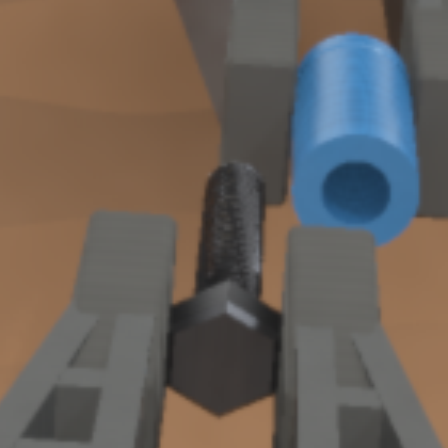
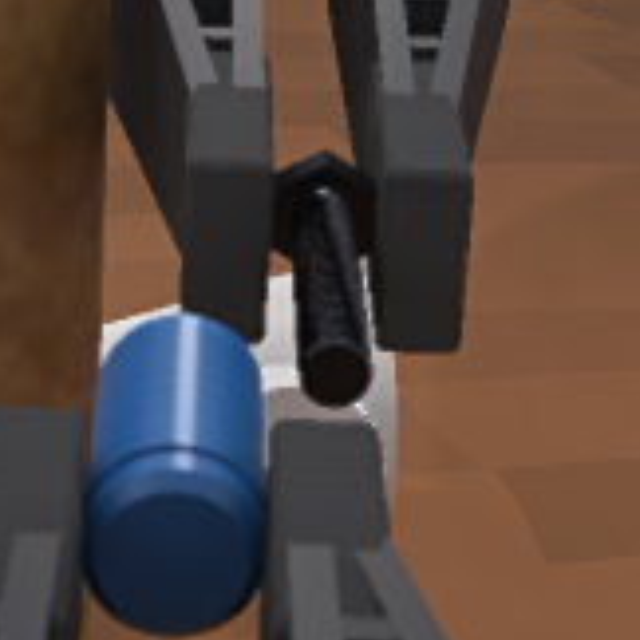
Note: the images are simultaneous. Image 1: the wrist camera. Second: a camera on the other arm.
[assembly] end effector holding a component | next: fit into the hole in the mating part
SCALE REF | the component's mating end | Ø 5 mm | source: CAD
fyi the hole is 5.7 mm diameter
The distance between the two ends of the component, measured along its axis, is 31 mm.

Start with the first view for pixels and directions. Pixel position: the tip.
(235, 188)
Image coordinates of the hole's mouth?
(355, 193)
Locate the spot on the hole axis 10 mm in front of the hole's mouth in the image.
(358, 246)
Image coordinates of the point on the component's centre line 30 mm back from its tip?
(222, 358)
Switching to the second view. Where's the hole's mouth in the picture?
(180, 391)
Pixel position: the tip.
(335, 375)
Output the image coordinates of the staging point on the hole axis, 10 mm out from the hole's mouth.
(183, 332)
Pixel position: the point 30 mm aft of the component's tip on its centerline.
(321, 207)
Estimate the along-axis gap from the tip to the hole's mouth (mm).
2.3 mm
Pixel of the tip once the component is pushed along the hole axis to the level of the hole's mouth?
(336, 389)
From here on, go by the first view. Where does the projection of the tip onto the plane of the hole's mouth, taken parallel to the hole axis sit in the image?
(236, 177)
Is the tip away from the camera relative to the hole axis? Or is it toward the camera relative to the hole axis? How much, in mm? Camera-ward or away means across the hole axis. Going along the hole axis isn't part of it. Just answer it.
toward, 1.2 mm
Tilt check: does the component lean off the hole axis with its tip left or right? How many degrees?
0°
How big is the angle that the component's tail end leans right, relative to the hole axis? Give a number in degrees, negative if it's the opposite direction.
0
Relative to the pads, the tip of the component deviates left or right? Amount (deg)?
0°
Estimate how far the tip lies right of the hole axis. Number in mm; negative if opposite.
-9.8
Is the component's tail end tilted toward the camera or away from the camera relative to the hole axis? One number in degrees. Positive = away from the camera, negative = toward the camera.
-2
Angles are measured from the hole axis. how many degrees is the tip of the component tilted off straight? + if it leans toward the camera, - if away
-2°
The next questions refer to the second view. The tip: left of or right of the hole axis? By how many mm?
right, 9.9 mm
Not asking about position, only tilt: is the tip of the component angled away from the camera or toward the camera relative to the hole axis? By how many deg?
away, 2°
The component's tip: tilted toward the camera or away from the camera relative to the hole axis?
away
